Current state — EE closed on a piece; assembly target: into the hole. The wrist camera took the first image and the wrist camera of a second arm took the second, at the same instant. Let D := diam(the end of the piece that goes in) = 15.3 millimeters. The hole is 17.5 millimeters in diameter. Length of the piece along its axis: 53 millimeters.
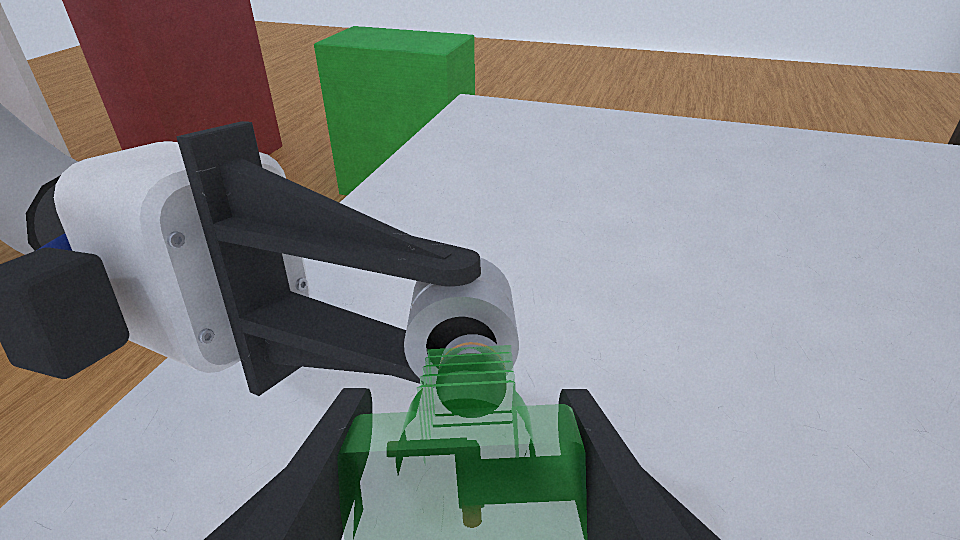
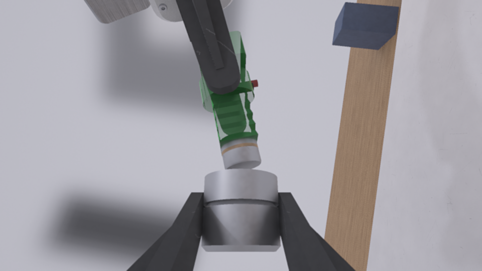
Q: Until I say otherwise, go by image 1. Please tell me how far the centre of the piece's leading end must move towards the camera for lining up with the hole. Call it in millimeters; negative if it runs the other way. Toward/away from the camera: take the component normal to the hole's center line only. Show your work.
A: Image 1: tip at [472, 363], hole at [461, 347]
Image 2: tip at [243, 166], hole at [241, 178]
Let g be the gap along the axis, d the offset away from image 1's camera, and s the offset to the right in image 1
s ≈ 2.7 mm
In image 1 it looks 3.8 mm out along the axis: 0.55 g + 0.84 d - 0.01 s = 3.8
In image 2 it looks 4.8 mm out along the axis: 0.97 g + 0.02 d - 0.24 s = 4.8
Solving: g = 5.6 mm, d = 0.9 mm
Answer: 0.9
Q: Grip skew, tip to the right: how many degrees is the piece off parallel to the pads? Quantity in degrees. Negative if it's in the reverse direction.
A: 2
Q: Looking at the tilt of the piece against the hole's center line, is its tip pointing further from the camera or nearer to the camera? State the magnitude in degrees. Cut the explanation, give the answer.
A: 12 degrees further
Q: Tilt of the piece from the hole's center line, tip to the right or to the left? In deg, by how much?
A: 2 degrees right
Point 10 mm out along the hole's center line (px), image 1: [461, 371]
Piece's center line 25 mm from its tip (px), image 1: [469, 414]
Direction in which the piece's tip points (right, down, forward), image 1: [0.02, -0.23, 0.97]
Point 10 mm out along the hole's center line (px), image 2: [241, 154]
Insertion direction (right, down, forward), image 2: [0.00, 0.92, -0.39]
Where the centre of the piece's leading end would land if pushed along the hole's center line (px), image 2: [243, 180]
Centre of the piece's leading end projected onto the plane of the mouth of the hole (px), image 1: [472, 350]
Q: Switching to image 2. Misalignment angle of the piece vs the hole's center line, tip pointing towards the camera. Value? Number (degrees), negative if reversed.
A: -1
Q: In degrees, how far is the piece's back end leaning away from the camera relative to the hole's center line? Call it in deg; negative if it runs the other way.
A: -1
